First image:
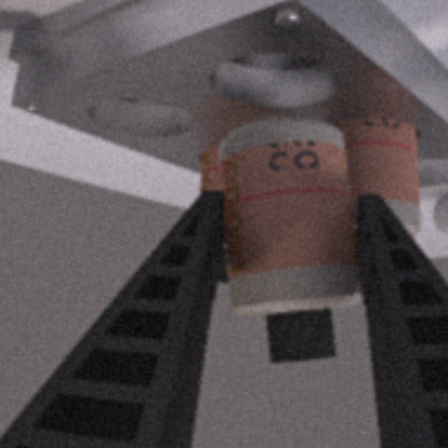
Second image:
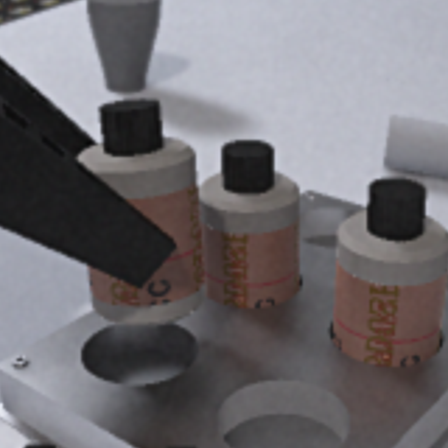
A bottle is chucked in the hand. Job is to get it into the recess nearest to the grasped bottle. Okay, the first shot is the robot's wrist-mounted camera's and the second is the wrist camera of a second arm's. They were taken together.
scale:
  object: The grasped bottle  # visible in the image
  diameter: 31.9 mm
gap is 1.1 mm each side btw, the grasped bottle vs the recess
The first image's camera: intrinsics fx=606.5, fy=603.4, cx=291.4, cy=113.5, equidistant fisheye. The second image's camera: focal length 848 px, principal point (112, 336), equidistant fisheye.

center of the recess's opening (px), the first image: (275, 82)
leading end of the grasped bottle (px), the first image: (280, 136)
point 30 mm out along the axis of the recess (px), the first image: (272, 195)
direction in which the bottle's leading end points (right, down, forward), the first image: [-0.10, -0.93, 0.36]
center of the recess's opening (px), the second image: (139, 350)
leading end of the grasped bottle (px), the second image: (149, 305)
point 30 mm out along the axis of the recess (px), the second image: (131, 257)
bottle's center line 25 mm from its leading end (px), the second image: (141, 220)
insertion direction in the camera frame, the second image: [0.09, 0.84, 0.53]
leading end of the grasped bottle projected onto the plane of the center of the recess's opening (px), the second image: (152, 345)
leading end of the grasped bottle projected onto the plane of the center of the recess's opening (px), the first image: (281, 89)
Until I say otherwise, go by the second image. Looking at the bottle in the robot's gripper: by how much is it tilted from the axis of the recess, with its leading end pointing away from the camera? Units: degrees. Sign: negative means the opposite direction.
-6.6
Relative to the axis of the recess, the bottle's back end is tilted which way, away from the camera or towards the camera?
away
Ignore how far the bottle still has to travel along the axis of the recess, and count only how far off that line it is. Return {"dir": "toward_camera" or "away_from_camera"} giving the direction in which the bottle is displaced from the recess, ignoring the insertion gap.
{"dir": "away_from_camera"}
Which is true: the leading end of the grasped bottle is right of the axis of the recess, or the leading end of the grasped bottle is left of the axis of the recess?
right
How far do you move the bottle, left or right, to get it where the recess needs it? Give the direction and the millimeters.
4 mm left
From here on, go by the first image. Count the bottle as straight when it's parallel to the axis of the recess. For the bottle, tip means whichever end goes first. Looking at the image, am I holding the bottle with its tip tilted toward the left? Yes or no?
Yes
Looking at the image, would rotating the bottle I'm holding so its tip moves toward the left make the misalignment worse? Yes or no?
Yes
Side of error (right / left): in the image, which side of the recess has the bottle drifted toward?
Right
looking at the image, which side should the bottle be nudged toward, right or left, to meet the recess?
left
